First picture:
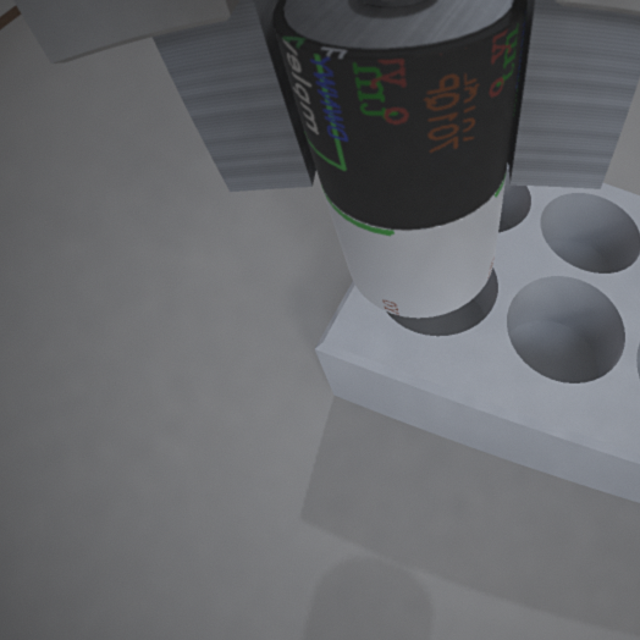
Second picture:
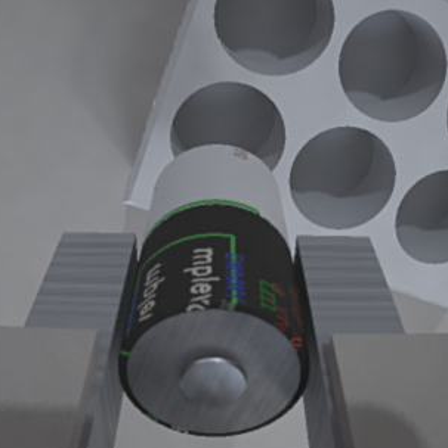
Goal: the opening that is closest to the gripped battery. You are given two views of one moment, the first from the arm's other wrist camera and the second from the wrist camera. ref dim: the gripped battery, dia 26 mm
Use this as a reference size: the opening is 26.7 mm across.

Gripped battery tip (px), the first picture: (420, 253)
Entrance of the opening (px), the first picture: (438, 283)
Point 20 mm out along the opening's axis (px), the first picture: (440, 221)
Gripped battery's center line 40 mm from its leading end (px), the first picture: (404, 64)
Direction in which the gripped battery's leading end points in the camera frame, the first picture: [0.02, 0.41, 0.91]
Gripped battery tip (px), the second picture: (216, 202)
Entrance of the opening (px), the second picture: (228, 138)
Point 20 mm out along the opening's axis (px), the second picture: (233, 166)
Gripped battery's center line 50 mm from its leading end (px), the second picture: (213, 377)
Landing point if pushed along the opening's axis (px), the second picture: (213, 169)
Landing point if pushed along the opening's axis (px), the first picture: (421, 312)

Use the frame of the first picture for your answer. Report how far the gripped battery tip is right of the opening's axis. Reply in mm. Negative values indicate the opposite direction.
-3

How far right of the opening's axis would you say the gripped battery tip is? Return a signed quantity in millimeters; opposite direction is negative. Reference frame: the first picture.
-3

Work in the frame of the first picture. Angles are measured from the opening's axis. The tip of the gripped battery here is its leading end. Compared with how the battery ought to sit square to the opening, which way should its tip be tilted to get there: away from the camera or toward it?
Toward it

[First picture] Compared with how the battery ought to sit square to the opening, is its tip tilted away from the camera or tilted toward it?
Away from the camera

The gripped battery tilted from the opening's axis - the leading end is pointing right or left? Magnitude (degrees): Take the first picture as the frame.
Right, 2°

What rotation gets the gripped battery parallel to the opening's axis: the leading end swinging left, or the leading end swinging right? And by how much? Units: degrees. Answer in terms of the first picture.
Left, 2°

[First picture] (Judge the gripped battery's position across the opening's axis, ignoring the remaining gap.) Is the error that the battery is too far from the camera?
No

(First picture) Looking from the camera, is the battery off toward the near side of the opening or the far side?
Near side
